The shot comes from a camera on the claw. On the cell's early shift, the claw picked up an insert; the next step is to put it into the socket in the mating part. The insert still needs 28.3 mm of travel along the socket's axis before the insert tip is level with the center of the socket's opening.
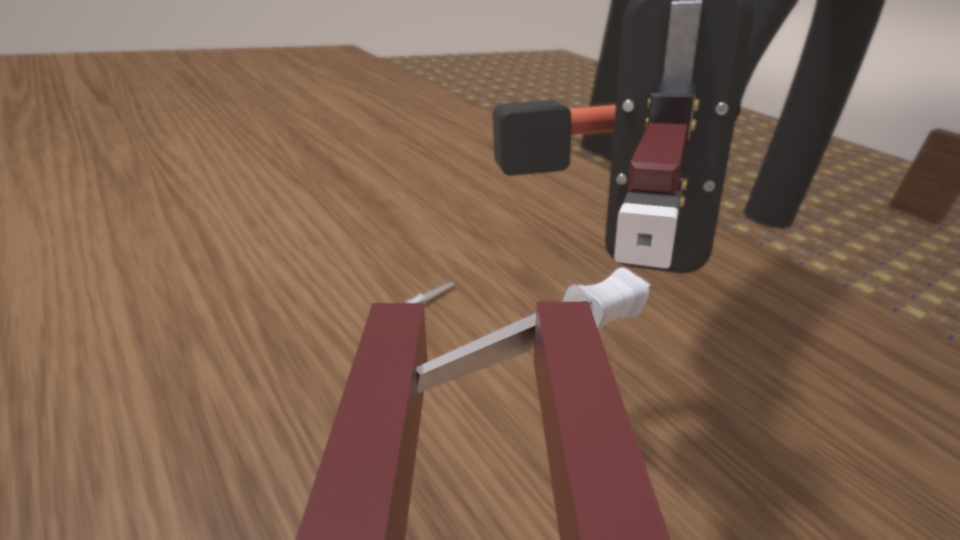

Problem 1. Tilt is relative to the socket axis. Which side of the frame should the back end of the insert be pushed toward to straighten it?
Right
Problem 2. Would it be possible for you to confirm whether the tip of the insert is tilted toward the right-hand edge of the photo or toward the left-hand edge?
It is tilted toward the right-hand edge.
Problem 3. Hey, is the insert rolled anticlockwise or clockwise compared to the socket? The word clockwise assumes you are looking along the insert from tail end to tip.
clockwise
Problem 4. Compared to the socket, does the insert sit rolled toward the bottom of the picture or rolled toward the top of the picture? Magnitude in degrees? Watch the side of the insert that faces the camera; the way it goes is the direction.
down, 17°
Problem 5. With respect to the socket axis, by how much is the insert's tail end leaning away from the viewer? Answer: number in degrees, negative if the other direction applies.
-3
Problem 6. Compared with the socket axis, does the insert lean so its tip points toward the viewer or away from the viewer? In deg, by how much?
away, 3°
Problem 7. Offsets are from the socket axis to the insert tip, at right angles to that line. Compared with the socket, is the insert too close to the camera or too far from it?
Too close
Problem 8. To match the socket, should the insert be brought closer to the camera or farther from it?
Farther
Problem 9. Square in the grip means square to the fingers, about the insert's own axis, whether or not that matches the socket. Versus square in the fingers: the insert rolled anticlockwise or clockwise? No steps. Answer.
clockwise
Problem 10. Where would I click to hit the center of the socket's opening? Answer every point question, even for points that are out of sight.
x=644, y=240
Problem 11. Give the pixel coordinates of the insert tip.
x=643, y=286
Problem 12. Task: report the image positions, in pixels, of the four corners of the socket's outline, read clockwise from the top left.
x=637, y=232, x=652, y=234, x=650, y=247, x=636, y=245
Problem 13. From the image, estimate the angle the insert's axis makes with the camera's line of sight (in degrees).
37°
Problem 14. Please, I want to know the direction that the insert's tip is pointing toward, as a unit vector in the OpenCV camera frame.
[0.76, -0.22, 0.61]
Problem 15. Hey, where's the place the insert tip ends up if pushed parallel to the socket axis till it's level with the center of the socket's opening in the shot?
x=654, y=240
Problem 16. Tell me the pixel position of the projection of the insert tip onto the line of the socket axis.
x=631, y=285
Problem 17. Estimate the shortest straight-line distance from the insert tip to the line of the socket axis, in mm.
3 mm
